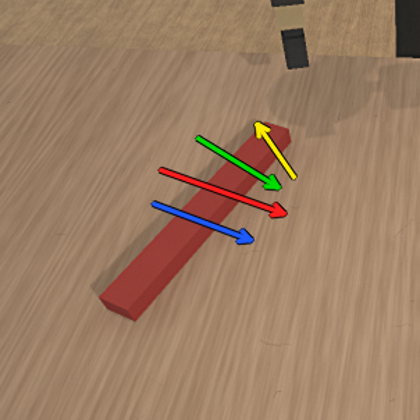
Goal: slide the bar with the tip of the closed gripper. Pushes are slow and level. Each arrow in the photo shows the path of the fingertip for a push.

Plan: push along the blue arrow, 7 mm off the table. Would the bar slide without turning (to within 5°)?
No

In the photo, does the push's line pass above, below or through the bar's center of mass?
Below it

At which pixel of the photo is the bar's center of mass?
[208, 208]

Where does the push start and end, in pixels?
From [153, 203] to [250, 240]
